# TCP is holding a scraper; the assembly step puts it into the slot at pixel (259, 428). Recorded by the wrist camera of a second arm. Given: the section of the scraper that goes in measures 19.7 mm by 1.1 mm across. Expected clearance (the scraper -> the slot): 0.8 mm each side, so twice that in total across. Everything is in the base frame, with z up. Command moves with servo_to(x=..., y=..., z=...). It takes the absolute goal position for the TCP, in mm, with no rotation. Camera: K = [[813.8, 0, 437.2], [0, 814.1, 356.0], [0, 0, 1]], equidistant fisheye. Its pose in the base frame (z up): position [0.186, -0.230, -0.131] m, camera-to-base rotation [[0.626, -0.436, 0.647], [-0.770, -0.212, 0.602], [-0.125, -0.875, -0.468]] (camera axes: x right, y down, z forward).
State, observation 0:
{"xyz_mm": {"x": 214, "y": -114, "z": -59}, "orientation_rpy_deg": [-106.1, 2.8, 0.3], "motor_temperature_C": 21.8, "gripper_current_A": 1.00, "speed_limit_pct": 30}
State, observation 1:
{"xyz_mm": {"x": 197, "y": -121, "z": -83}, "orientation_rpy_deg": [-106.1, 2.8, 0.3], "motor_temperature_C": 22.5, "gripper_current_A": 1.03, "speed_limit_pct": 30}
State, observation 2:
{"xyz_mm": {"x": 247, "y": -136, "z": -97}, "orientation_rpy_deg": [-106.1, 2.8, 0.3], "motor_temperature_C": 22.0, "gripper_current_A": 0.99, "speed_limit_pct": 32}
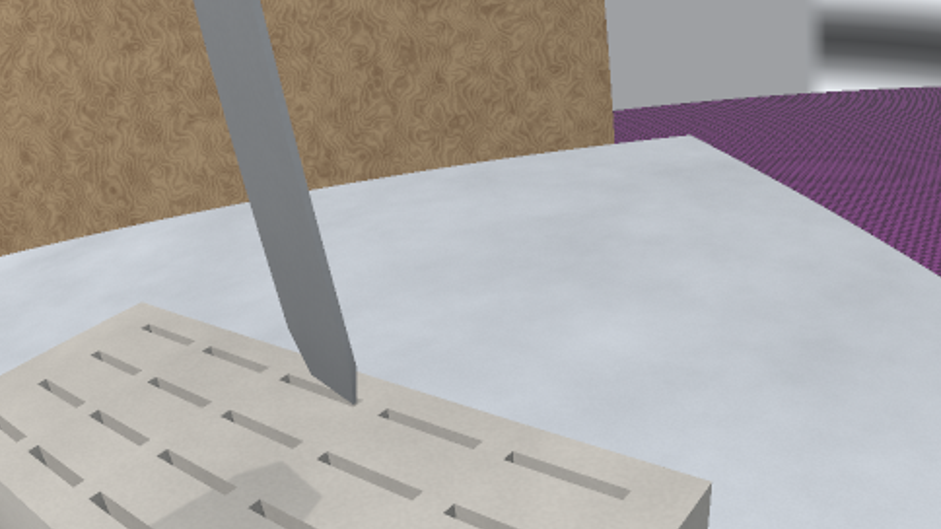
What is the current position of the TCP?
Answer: {"x": 247, "y": -136, "z": -97}
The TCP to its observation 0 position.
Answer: servo_to(x=214, y=-114, z=-59)
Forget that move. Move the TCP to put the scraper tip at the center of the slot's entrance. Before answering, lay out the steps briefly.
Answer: Now at {"x": 247, "y": -136, "z": -97}
Move by {"x": -3, "y": 19, "z": -12}
x: 247 - 3 = 244
y: -136 + 19 = -117
z: -97 - 12 = -109
Final answer: servo_to(x=244, y=-117, z=-109)
